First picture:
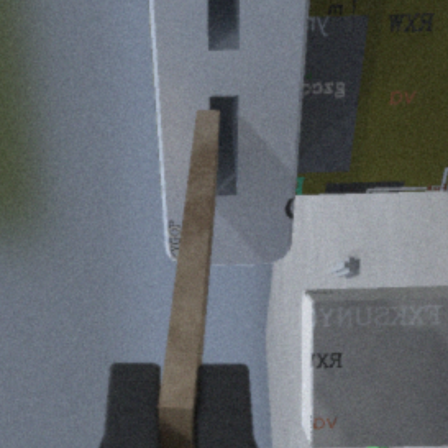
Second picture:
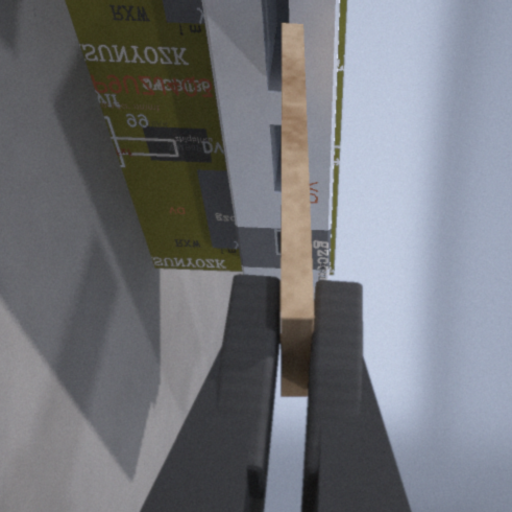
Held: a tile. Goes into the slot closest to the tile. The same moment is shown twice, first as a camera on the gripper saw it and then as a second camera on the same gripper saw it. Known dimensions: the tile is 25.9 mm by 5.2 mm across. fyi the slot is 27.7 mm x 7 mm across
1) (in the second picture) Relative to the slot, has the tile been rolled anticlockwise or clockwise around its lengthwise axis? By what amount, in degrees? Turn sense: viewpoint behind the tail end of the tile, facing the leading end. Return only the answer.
clockwise, 3°
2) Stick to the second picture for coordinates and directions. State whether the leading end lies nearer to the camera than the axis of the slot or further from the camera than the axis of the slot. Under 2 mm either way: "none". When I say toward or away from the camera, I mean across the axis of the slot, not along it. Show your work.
The second picture: leading end at [291, 71], slot at [277, 46]
The first picture: leading end at [206, 159], slot at [223, 148]
Let g be the gap along the axis, d the offset away from the second picture's camera, and s the offset to the right in the second picture
s ≈ 4.7 mm
In the second picture it looks 5.2 mm out along the axis: 0.52 g + 0.86 d - 0.02 s = 5.2
In the first picture it looks 2.2 mm out along the axis: 0.5 g - 0.84 d - 0.18 s = 2.2
Solving: g = 8.2 mm, d = 1.2 mm
So: none
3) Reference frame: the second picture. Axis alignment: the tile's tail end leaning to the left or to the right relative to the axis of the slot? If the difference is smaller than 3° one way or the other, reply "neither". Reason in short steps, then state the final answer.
Leading end at [291, 71]
50 mm back along its center line: [293, 204]
If it were straight, that would be at [276, 206]
The difference has a component of 16.6 px to the right
At about 4.67 px/mm, that's 16.6 / 4.67 = 3.6 mm
Its tail end leans asin(3.6 / 50) = 4° that way, so its leading end points to the left
So: right
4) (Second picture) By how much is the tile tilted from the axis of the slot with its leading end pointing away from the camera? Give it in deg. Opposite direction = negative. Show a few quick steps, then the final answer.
Leading end at [291, 71]
50 mm back along its center line: [293, 204]
If it were straight, that would be at [276, 206]
The difference has a component of 4.5 px nearer to the camera
At about 3.38 px/mm, that's 4.5 / 3.38 = 1.3 mm
Its tail end leans asin(1.3 / 50) = 1° that way, so its leading end points further from the camera
So: 1
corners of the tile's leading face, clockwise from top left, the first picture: [196, 109], [219, 110], [215, 204], [194, 203]
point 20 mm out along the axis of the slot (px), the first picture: [226, 193]
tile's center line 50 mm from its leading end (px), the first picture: [192, 297]
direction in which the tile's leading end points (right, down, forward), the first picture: [0.08, -0.72, 0.69]
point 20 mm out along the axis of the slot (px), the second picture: [270, 91]
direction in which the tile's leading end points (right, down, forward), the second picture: [-0.05, -0.81, 0.58]
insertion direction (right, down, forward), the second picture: [0.03, -0.82, 0.57]
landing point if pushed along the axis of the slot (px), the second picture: [293, 54]
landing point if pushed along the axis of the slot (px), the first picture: [206, 141]
